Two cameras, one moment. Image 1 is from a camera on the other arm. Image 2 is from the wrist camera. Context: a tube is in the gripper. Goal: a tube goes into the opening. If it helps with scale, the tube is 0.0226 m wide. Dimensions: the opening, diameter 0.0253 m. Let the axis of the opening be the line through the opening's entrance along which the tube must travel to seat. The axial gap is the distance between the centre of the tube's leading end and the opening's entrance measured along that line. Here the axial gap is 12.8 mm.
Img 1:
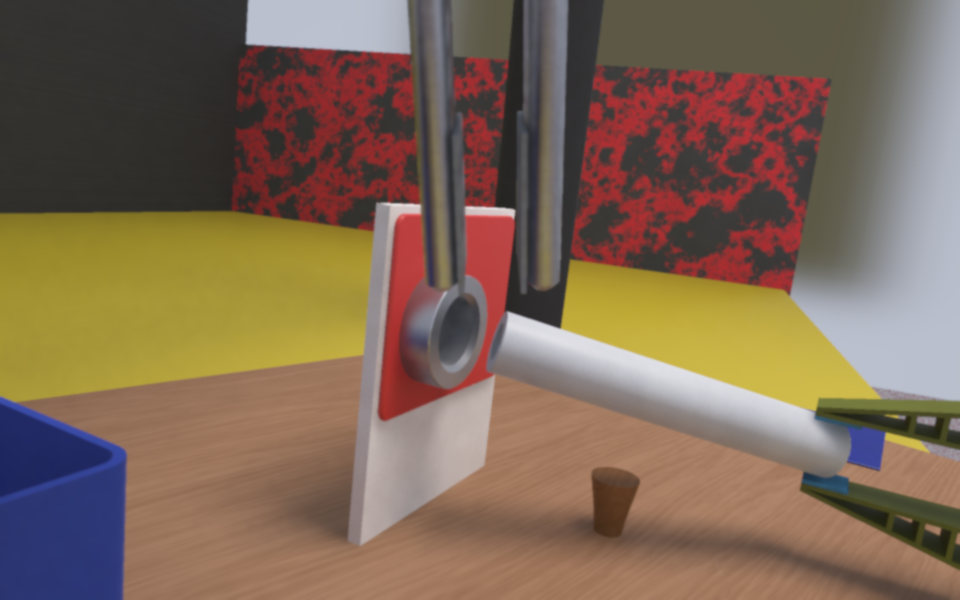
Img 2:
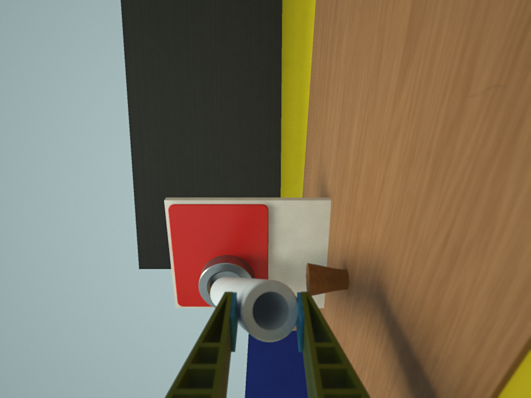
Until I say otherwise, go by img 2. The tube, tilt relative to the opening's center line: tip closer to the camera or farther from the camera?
farther
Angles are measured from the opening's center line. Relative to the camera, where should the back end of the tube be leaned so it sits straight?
Away from the camera
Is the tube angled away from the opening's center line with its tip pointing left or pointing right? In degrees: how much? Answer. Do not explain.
left, 7°
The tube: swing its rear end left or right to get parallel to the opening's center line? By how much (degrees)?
left, 7°
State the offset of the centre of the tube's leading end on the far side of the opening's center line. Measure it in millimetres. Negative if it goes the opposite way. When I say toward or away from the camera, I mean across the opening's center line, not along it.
-4.6
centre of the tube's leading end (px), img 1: (496, 341)
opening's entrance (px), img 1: (460, 332)
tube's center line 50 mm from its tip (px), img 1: (625, 382)
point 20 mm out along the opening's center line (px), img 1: (509, 344)
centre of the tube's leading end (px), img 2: (226, 292)
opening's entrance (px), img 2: (226, 287)
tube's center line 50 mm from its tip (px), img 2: (236, 297)
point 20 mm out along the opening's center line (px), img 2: (223, 304)
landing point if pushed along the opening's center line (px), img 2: (227, 282)
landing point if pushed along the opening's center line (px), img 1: (465, 334)
